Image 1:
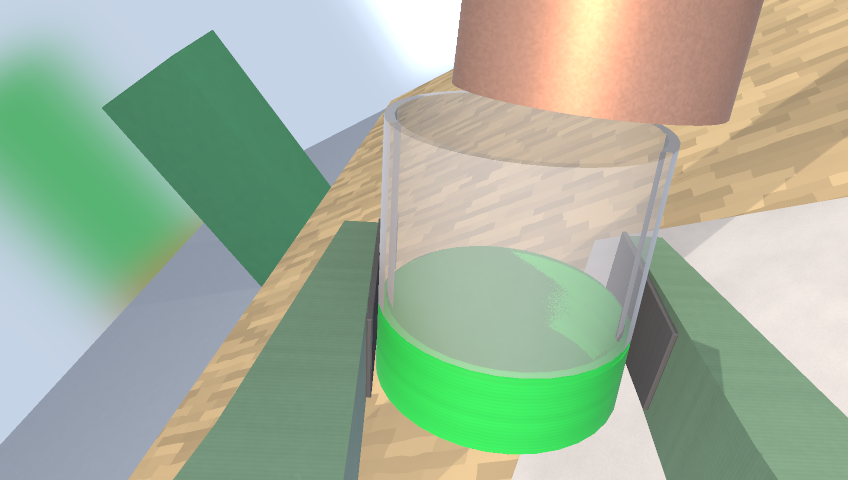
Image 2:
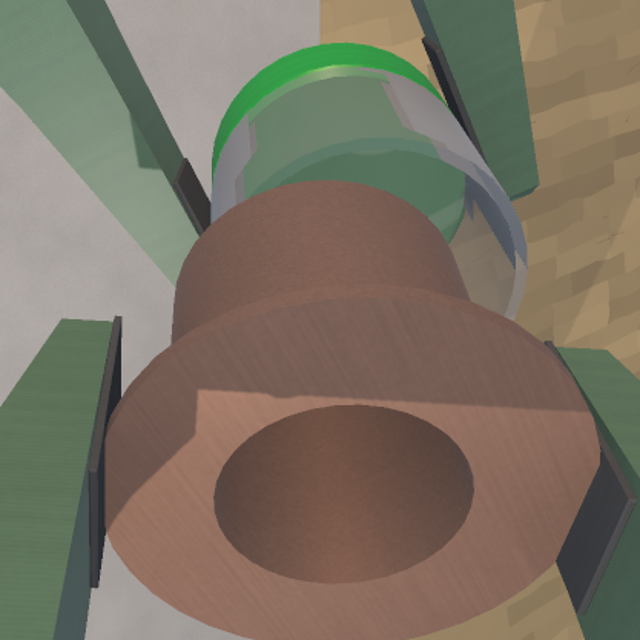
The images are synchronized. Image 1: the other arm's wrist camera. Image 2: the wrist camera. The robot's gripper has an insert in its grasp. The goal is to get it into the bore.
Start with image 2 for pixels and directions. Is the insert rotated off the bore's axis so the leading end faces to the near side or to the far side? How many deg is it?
near side, 4 deg
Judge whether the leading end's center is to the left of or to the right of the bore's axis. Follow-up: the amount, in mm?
left, 7 mm
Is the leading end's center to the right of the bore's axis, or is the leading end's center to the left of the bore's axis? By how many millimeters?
left, 7 mm
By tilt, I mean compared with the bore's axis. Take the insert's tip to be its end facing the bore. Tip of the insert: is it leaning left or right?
Right.
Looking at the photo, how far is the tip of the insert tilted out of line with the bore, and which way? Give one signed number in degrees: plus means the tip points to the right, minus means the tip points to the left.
2°
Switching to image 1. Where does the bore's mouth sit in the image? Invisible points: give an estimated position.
(528, 120)
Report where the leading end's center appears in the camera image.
(584, 96)
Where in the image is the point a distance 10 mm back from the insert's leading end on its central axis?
(600, 16)
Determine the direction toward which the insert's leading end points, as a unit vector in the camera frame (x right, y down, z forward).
[-0.10, 0.93, 0.36]
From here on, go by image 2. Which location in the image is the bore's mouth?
(367, 288)
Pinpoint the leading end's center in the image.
(315, 308)
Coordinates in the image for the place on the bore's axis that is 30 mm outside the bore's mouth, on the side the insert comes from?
(408, 434)
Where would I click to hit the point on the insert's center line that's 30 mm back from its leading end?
(339, 483)
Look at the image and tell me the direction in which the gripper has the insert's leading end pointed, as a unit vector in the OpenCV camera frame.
[0.03, -0.62, 0.79]
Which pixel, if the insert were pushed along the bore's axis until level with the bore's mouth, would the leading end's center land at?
(312, 291)
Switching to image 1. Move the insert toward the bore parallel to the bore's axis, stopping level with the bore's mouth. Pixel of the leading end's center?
(578, 128)
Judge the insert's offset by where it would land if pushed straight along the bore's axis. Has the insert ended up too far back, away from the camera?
No
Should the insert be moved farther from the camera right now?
Yes
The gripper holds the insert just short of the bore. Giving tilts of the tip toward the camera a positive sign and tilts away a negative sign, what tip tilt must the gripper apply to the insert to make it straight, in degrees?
-4°
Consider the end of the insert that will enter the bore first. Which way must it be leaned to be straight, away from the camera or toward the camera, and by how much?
Away from the camera, 4°
